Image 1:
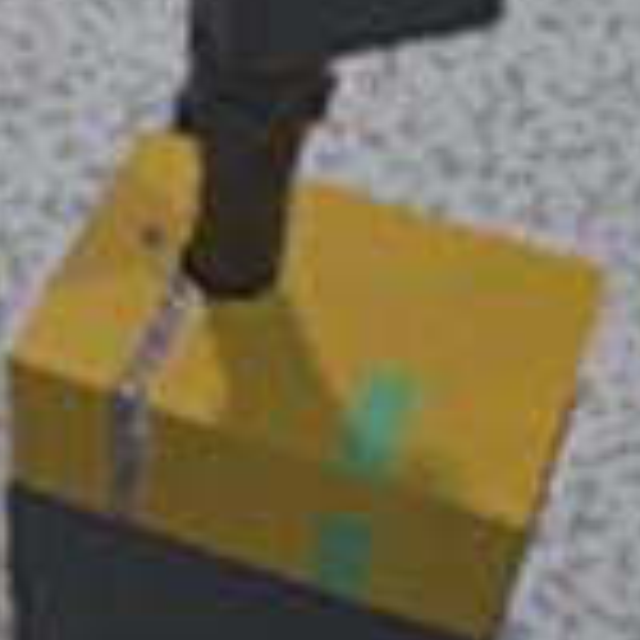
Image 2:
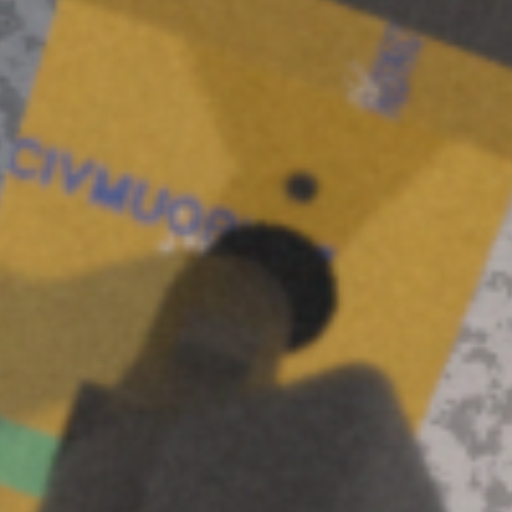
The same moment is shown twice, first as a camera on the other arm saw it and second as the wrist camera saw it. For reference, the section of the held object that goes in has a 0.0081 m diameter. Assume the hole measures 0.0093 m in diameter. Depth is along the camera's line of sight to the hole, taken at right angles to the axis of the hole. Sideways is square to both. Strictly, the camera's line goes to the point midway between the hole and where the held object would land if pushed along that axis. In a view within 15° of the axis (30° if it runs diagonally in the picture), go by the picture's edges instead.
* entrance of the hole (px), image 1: (231, 261)
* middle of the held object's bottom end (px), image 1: (238, 256)
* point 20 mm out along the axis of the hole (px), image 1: (246, 97)
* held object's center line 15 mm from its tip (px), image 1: (251, 131)
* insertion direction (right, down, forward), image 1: [0.00, 0.75, 0.66]
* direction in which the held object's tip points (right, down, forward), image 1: [-0.01, 0.76, 0.65]
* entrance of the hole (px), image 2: (265, 290)
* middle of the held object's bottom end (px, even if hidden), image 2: (227, 313)
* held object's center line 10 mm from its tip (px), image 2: (204, 382)
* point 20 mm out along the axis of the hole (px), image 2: (216, 427)
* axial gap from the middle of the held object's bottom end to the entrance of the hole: 3 mm
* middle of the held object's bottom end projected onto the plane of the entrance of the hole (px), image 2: (234, 295)
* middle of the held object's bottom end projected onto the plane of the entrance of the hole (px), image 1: (235, 278)
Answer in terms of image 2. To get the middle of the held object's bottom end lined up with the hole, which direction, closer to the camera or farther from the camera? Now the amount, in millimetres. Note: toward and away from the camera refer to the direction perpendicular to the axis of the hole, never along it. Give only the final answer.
closer, 1 mm
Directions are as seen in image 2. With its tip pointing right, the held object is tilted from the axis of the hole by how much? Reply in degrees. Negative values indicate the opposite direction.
-1
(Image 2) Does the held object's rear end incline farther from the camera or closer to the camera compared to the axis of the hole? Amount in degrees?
0°
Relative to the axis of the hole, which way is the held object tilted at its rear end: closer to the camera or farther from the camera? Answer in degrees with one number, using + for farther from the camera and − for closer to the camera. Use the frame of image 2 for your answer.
0
